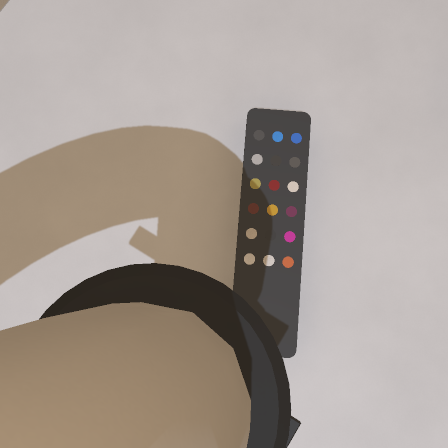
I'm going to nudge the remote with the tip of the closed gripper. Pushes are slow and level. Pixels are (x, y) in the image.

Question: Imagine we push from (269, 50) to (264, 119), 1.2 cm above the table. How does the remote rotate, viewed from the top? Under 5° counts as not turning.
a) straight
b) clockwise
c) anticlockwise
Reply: a
